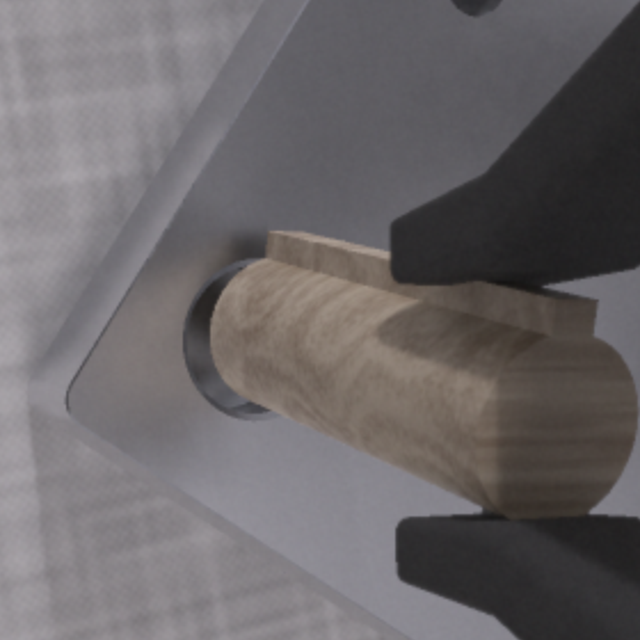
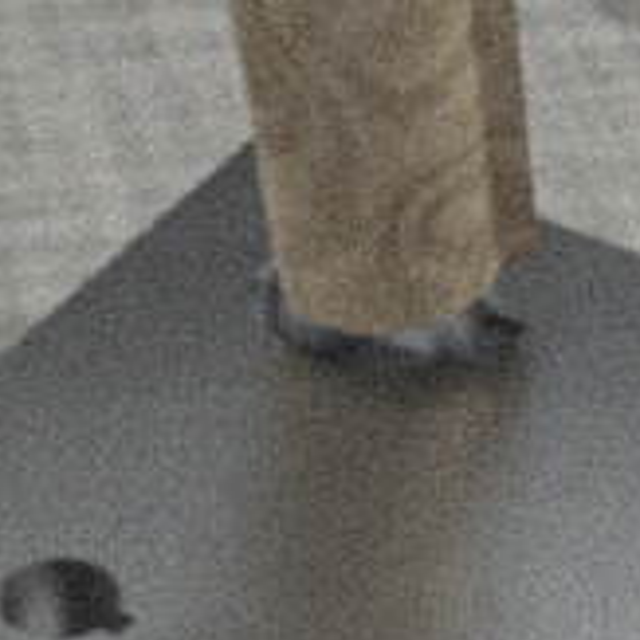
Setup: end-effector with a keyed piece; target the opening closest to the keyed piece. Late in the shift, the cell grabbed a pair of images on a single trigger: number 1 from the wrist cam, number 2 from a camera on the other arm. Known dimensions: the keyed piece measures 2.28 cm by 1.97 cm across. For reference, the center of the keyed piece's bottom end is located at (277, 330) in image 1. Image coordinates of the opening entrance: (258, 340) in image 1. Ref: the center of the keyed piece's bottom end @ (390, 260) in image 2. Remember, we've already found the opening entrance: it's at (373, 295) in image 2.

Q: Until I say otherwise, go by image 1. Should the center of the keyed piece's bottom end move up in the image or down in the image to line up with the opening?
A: Down
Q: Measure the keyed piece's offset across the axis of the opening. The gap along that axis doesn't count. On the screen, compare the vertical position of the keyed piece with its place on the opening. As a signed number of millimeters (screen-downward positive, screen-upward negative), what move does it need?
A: +1.4 mm
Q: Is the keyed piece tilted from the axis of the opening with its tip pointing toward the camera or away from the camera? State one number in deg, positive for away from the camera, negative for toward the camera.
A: -4
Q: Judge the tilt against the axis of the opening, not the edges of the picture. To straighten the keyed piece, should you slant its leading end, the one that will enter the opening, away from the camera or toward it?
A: away
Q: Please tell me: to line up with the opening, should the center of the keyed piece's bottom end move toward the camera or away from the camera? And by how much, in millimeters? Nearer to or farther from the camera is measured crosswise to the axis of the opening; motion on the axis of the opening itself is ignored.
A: 0.8 mm toward
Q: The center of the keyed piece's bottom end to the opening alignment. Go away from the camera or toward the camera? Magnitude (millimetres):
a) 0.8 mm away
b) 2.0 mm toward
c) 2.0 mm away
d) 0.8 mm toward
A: d
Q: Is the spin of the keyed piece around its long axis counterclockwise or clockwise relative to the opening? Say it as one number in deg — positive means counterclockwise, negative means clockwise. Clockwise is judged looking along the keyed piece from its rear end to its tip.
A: +33
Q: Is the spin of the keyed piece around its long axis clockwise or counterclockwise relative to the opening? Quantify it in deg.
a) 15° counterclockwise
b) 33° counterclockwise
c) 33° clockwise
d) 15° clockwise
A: b
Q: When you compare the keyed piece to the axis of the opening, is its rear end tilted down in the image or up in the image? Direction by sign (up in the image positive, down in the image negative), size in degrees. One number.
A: -8
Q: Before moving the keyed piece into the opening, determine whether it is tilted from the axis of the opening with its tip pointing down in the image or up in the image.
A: Up
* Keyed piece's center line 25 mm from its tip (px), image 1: (376, 366)
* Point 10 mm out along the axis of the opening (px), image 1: (289, 342)
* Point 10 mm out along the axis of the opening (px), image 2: (375, 195)
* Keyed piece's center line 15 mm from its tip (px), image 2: (368, 112)
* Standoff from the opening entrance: 4.2 mm
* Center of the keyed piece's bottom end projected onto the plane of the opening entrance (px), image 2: (389, 301)
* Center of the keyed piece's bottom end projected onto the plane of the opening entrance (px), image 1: (264, 330)
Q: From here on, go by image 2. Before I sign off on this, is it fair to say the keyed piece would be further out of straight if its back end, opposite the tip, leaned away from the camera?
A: No
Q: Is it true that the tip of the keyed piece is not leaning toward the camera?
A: Yes
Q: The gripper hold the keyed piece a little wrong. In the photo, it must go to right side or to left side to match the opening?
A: Left side
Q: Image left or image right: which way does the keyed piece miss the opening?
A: Image right
